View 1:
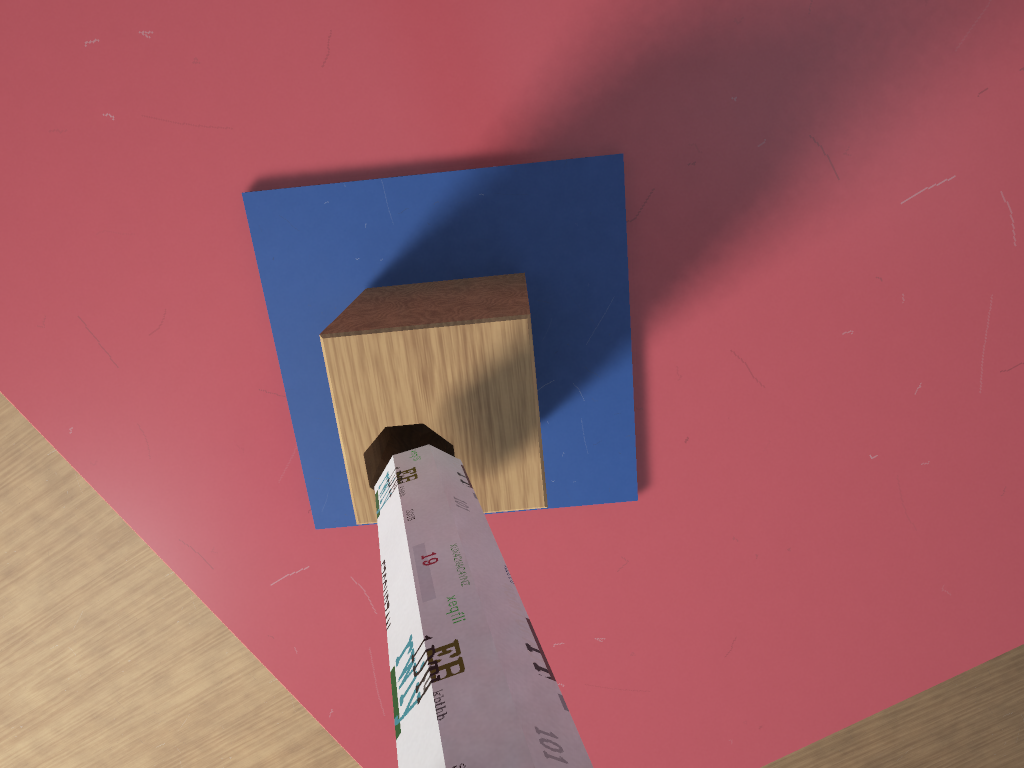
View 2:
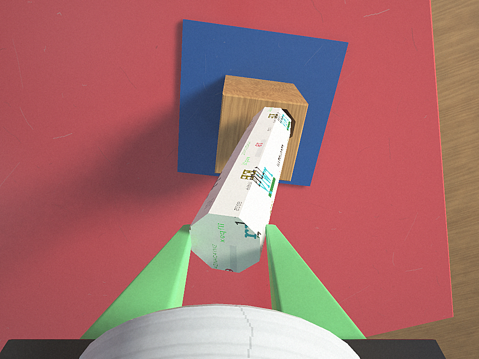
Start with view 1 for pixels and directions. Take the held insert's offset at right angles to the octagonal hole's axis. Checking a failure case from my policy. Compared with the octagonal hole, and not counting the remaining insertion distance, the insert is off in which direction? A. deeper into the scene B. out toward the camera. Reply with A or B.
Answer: A
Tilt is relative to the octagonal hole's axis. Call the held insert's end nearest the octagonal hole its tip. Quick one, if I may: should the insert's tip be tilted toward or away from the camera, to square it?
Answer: Toward
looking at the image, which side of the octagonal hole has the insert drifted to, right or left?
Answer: right
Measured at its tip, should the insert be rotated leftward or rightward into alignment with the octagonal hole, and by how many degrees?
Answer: Rightward, 11°
